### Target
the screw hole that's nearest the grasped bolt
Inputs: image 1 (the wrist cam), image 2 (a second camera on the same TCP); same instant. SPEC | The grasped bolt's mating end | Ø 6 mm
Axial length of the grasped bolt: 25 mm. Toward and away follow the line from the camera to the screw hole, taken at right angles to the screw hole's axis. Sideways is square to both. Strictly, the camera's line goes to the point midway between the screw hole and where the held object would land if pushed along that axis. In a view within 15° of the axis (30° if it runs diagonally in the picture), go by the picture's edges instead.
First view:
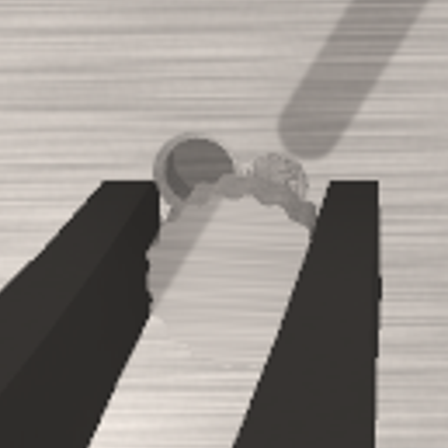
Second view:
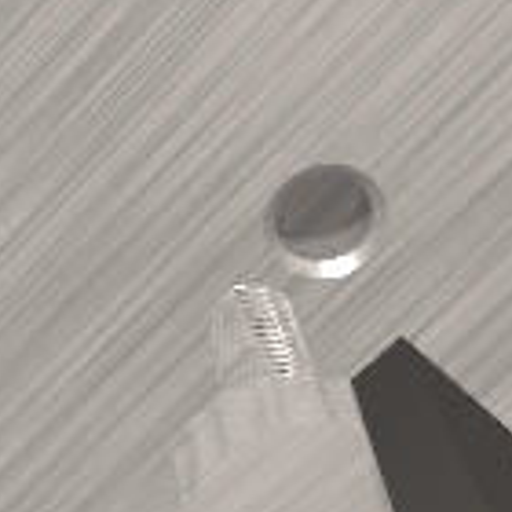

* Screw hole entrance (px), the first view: [198, 174]
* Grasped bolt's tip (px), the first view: [276, 183]
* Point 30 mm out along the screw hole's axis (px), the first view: [123, 292]
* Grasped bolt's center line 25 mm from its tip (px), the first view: [237, 281]
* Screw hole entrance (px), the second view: [325, 222]
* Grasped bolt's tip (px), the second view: [251, 320]
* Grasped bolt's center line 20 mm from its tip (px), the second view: [292, 480]
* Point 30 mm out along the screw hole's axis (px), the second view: [425, 447]
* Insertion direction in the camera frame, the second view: [-0.02, -0.45, 0.89]
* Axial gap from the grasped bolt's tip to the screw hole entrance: 2.9 mm
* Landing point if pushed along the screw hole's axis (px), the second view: [245, 301]
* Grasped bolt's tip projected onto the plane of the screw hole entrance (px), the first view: [281, 173]

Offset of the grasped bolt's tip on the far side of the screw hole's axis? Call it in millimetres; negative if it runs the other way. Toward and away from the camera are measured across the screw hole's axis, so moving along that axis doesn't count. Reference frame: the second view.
3.5

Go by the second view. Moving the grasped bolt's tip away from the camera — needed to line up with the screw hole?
No

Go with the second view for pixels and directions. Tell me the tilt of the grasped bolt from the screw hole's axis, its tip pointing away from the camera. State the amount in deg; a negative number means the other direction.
-0.7
